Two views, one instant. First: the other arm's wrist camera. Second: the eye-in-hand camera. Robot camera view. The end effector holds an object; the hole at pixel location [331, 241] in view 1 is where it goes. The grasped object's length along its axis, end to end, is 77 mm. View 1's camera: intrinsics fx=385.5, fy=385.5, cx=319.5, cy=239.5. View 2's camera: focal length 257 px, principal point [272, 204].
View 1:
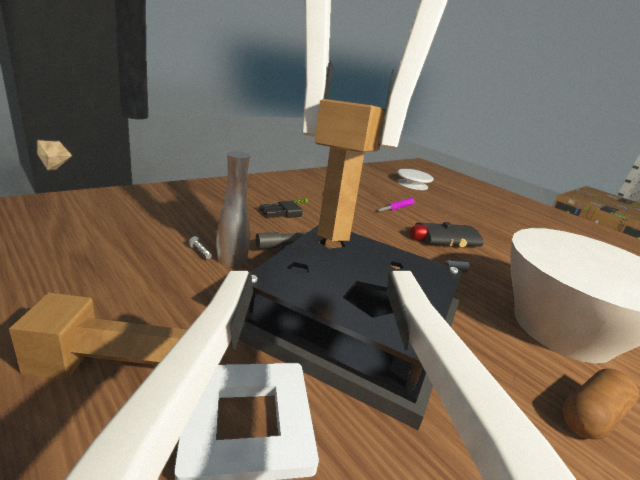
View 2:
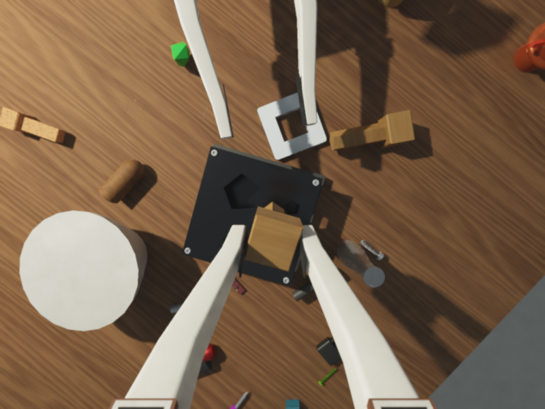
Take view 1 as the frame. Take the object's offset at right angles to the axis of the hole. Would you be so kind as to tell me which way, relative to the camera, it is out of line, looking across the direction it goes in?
Toward the camera
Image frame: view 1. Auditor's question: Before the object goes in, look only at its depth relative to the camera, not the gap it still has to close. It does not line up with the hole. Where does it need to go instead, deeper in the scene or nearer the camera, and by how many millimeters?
Deeper in the scene, 45 mm
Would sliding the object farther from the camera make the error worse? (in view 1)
No
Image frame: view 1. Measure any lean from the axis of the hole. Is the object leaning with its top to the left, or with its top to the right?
Top to the left
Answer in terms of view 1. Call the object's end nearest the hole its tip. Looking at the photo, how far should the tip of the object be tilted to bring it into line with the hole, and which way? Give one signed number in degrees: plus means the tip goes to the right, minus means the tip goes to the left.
-1.7°
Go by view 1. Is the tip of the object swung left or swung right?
It's swung right.
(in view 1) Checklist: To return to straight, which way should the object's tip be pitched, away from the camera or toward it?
The tip should be pitched 8.2° away from the camera.
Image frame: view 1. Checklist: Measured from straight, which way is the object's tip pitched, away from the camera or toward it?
The tip is pitched 8.2° toward the camera.
